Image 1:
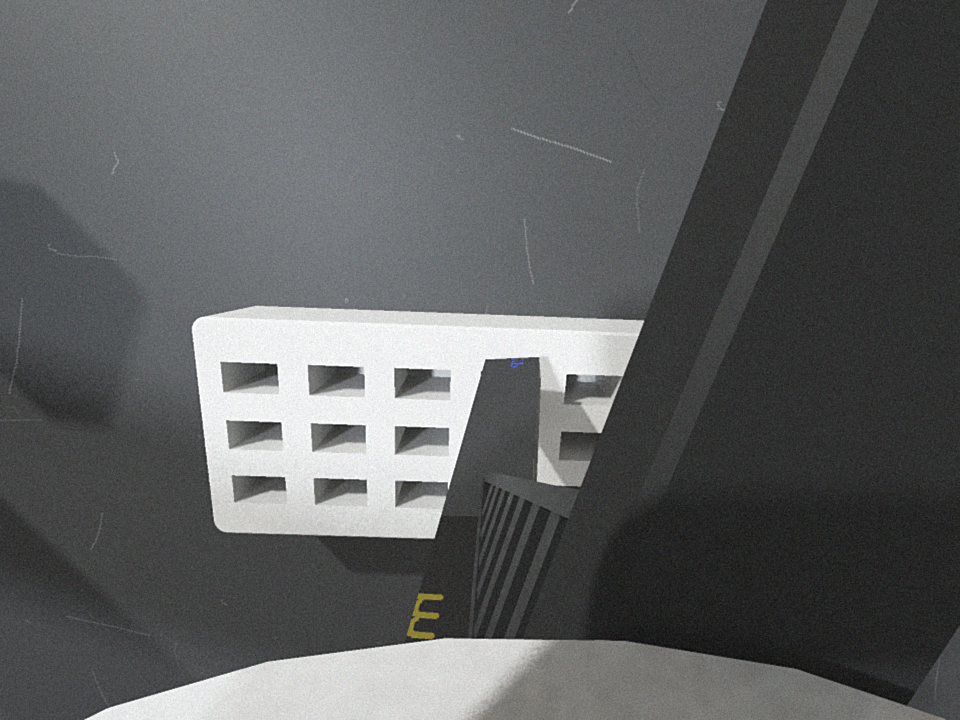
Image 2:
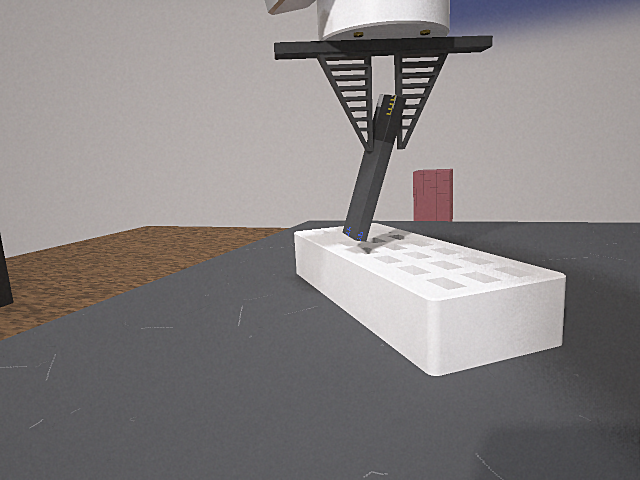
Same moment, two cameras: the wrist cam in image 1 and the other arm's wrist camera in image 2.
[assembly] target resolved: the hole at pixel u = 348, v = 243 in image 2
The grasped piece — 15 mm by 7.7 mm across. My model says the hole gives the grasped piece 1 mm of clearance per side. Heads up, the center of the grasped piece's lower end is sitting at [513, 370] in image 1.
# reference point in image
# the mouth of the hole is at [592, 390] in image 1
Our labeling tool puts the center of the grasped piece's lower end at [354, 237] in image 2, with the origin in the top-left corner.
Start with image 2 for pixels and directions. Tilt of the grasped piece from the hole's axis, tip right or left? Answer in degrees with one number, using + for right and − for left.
-17.2
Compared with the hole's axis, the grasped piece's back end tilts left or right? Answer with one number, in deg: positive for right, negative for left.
+17.2
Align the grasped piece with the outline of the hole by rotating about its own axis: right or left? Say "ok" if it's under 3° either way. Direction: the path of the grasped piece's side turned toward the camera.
Left
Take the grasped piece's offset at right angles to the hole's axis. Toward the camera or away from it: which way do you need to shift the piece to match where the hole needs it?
Away
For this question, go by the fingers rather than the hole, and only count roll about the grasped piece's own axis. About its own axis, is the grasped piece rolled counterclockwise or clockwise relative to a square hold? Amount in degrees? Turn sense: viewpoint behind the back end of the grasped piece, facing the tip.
21.9° counterclockwise
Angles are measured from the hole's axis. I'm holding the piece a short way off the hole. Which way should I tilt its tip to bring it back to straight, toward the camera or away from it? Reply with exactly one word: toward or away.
toward
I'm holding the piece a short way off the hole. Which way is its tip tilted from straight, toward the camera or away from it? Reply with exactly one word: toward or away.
away
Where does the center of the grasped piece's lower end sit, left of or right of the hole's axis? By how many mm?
3 mm right
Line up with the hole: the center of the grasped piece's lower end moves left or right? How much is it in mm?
3 mm left
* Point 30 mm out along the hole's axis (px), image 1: [625, 426]
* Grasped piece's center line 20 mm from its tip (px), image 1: [506, 409]
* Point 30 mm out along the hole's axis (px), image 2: [347, 197]
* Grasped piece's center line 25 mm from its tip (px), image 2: [365, 196]
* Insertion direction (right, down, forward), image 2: [0.05, 0.98, 0.19]
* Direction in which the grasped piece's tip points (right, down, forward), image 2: [-0.24, 0.94, 0.23]
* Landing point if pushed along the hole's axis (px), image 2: [354, 252]
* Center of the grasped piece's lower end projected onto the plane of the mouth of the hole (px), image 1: [510, 362]
